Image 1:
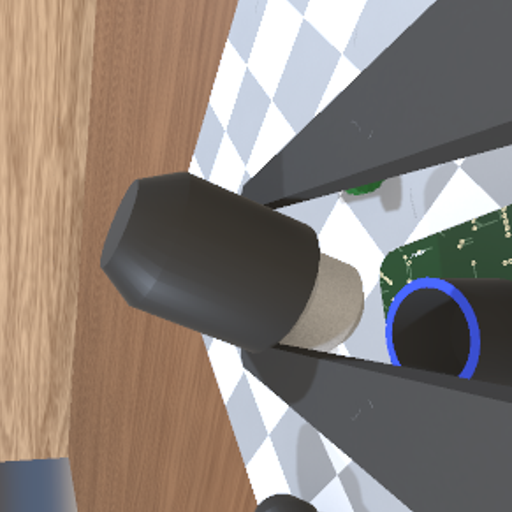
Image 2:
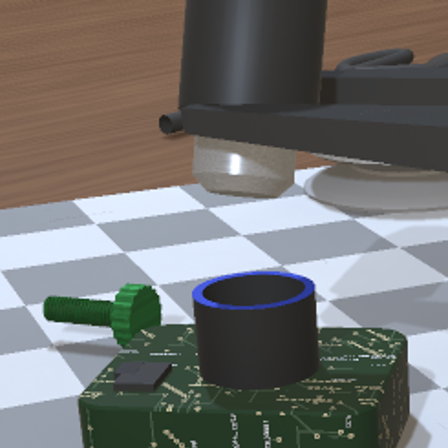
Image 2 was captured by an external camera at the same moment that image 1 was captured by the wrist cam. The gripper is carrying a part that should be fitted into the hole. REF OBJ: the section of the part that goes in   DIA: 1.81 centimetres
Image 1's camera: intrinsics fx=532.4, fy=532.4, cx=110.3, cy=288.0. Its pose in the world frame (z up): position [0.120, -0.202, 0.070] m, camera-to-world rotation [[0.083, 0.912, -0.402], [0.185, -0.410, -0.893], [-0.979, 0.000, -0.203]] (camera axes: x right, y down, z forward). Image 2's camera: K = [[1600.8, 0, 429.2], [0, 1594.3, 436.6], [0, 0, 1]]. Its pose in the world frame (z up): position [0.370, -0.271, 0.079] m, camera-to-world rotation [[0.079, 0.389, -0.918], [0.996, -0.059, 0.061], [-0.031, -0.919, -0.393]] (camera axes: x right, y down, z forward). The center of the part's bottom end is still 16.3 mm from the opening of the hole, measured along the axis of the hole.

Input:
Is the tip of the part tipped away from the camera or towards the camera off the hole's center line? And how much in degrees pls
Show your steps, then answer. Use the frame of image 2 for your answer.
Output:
If it were straight, the part would be seen about 76° from end-on
It's seen about 94° from end-on
Its back end leans 94 - 76 = 18° away from the camera, so its tip points towards the camera
Answer: 18° towards

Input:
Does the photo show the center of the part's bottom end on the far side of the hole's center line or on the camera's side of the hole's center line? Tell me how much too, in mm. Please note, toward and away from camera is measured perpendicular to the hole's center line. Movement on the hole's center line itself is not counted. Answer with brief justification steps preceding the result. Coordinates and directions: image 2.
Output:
Image 2: tip at (242, 194), hole at (253, 289)
Image 1: tip at (339, 314), hole at (427, 336)
Let g be the gap along the axis, d the offset away from image 2's camera, and s the offset to the right in image 2
s ≈ -0.8 mm
In image 2 it looks 17.1 mm out along the axis: 0.95 g + 0.3 d = 17.1
In image 1 it looks -4.5 mm across the axis (down is positive): -0.93 d - 0.36 s = -4.5
Solving: g = 16.4 mm, d = 5.1 mm
Answer: 5.1 mm to the far side

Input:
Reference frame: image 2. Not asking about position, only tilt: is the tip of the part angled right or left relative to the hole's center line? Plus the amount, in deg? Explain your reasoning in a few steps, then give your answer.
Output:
Tip at (242, 194)
30 mm back along its center line: (255, 25)
If it were straight, that would be at (228, 23)
The difference has a component of 26.7 px right
At about 5.78 px/mm, that's 26.7 / 5.78 = 4.6 mm
Its back end leans asin(4.6 / 30) = 9° that way, so its tip points left
Answer: 9° left

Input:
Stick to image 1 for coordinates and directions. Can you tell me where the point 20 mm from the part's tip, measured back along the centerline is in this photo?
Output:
(245, 275)

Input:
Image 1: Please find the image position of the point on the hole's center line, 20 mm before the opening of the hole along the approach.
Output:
(331, 338)

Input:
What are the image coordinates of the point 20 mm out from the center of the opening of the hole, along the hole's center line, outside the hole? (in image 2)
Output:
(245, 180)

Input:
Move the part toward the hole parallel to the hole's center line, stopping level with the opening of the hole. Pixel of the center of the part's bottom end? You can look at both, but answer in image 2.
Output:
(248, 281)

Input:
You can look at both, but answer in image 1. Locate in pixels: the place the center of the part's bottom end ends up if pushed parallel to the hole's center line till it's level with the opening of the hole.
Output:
(415, 313)
